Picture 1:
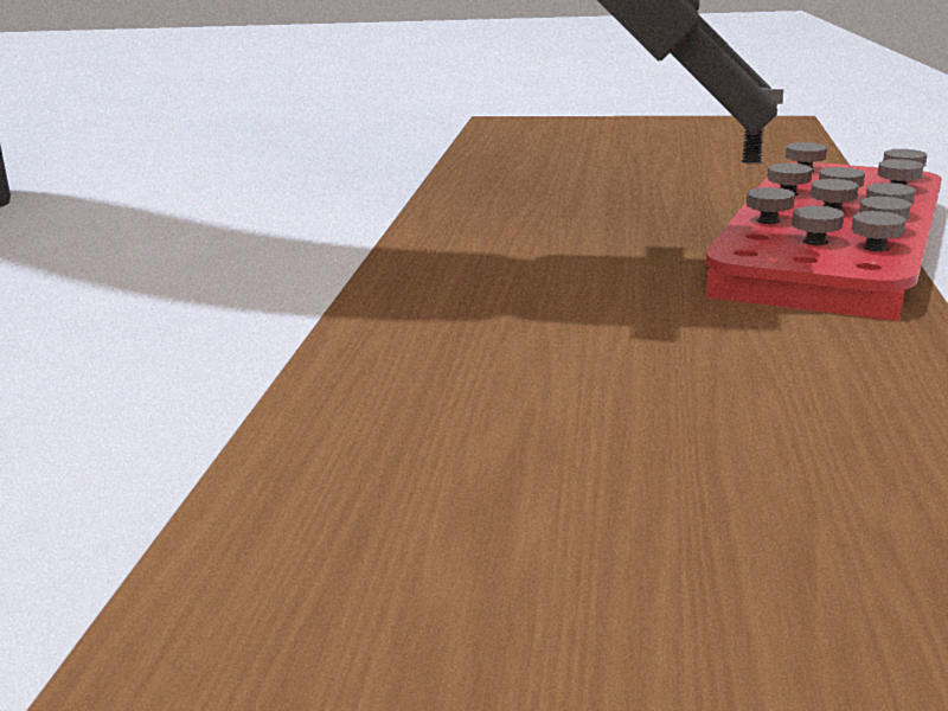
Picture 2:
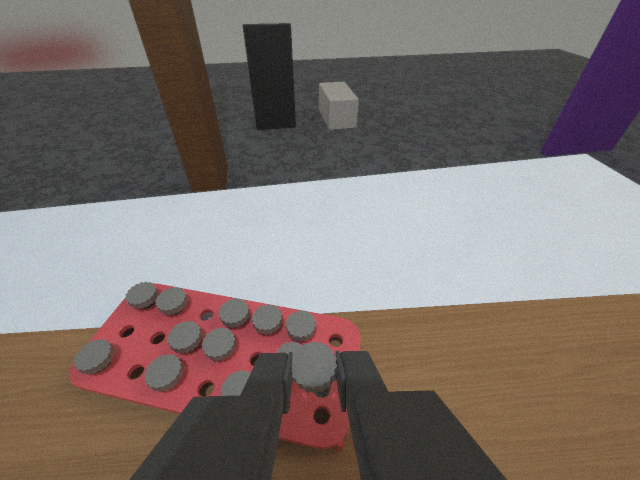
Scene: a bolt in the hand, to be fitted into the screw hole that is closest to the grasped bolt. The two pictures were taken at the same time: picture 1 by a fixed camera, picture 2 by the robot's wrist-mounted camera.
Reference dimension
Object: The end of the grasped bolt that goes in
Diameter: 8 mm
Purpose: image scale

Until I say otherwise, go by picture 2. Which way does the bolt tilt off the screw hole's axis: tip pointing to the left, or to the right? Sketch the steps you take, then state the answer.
Tip at (322, 389)
20 mm back along its center line: (315, 370)
If it were straight, that would be at (322, 370)
The difference has a component of 7.1 px to the left
At about 2.4 px/mm, that's 7.1 / 2.4 = 3.0 mm
Its top leans asin(3.0 / 20) = 9° that way, so its tip points to the right
Answer: right
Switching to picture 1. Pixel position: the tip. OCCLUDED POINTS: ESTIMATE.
(751, 163)
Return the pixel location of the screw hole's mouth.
(745, 252)
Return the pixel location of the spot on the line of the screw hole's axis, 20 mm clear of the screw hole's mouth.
(749, 201)
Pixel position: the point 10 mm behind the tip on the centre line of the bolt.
(753, 135)
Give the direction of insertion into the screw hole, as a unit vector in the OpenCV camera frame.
[0.03, 0.92, 0.40]
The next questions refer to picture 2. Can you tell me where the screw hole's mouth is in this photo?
(321, 414)
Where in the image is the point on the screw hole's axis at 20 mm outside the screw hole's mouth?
(321, 400)
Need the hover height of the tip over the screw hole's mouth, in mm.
34.8 mm
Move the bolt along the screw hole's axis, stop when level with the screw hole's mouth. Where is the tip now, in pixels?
(321, 415)
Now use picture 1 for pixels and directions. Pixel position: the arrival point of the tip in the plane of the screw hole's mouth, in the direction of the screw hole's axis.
(745, 252)
